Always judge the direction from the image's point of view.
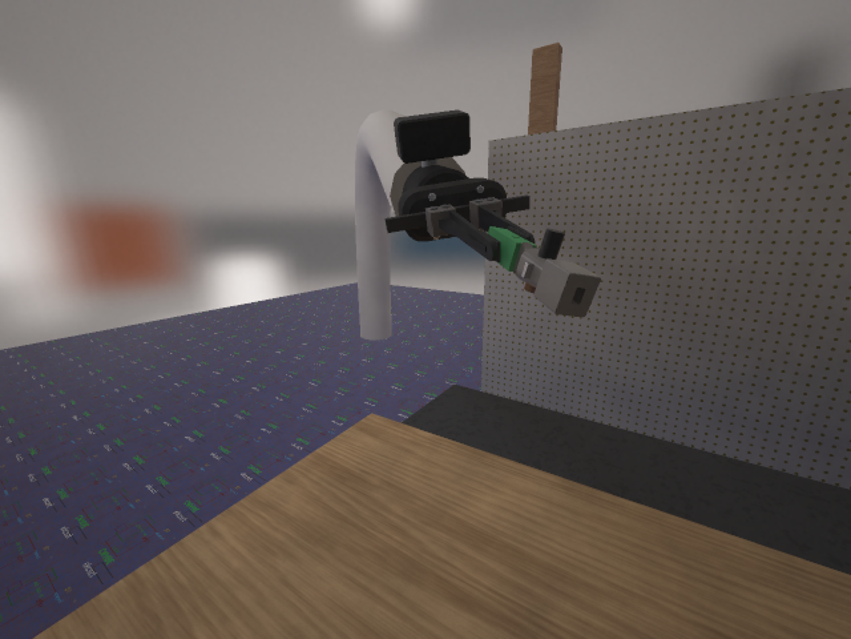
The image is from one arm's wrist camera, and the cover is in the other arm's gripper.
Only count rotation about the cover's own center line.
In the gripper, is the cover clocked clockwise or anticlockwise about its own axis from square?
Clockwise
